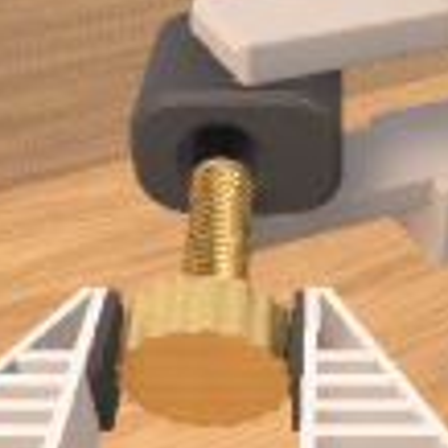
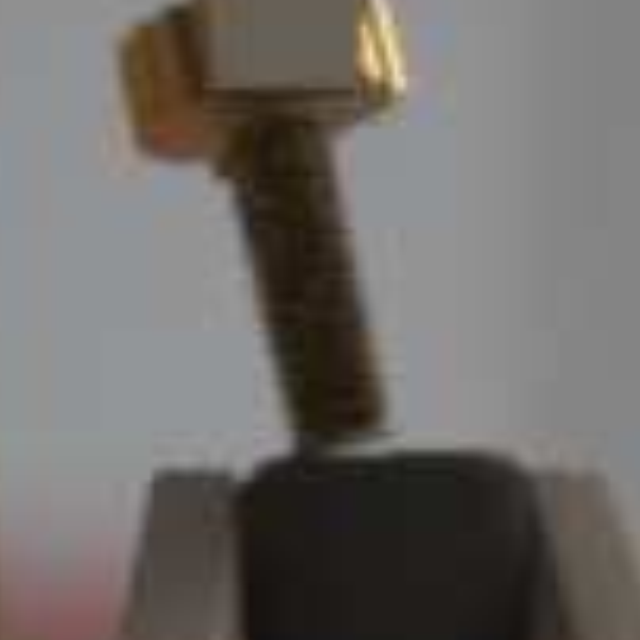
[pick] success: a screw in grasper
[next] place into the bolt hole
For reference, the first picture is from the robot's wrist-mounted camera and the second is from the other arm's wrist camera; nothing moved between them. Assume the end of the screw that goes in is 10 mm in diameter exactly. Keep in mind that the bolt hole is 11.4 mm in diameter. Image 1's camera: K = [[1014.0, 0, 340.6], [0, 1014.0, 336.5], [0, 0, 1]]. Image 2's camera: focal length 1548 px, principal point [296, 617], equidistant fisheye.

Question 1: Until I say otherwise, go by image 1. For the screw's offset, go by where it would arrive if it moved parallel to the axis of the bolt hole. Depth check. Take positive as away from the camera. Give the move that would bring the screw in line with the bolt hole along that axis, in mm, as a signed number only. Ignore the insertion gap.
-2.0
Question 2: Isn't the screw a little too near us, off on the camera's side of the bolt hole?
No
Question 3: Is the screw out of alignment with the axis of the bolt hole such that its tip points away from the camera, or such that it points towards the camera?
towards
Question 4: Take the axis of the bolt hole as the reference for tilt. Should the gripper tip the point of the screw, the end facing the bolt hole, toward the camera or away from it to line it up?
Away from it
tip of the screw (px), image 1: [223, 179]
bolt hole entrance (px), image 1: [223, 162]
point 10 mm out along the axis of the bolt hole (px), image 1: [217, 199]
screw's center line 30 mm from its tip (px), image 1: [209, 333]
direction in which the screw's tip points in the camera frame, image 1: [-0.01, -0.81, 0.59]
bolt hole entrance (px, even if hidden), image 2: [368, 466]
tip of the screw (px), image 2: [344, 446]
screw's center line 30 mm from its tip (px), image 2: [268, 113]
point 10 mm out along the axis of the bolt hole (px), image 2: [365, 350]
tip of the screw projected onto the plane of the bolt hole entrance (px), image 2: [344, 467]
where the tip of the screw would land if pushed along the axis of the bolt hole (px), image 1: [224, 173]
